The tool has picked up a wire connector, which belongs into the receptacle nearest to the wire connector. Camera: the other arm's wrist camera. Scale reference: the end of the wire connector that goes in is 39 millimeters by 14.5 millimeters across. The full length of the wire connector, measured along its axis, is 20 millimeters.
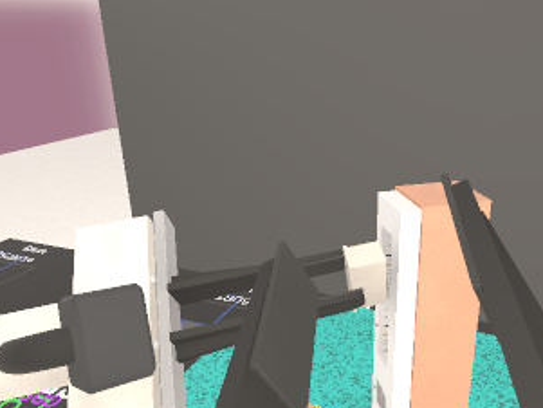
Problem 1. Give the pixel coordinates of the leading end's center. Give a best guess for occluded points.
(383, 272)
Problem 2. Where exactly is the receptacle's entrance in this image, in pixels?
(385, 263)
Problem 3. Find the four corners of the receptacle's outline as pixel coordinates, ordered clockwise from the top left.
(381, 225), (392, 235), (389, 300), (379, 287)
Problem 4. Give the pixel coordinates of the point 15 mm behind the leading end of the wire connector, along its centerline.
(356, 278)
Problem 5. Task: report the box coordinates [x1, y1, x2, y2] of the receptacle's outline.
[379, 225, 392, 300]
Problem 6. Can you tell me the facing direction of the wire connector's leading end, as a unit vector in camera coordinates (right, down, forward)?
[0.97, -0.20, 0.14]
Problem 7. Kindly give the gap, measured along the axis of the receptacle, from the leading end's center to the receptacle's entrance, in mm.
4.3 mm
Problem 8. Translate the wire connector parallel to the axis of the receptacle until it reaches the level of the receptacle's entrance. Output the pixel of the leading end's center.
(390, 271)
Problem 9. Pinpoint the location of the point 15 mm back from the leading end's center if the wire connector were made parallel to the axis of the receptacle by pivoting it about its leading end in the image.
(357, 276)
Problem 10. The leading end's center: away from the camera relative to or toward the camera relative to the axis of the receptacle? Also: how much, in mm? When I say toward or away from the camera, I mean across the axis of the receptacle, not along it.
Can't tell exactly from this view: probably between 9.0 mm toward and 4.0 mm away. I'd look again from closer, or from another side.
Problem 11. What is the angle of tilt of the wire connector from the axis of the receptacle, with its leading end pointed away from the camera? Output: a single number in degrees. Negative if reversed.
-11
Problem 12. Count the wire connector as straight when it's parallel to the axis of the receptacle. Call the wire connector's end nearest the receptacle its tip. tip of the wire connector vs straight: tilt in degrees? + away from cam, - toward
-11°
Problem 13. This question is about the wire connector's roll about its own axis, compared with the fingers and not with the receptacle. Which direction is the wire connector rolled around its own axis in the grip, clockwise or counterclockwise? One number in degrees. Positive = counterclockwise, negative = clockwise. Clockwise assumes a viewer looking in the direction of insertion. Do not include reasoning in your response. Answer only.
+15
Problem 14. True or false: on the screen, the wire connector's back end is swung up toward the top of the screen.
False
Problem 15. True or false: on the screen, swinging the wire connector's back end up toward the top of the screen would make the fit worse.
False
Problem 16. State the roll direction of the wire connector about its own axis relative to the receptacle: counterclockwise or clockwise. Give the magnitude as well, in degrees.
clockwise, 23°
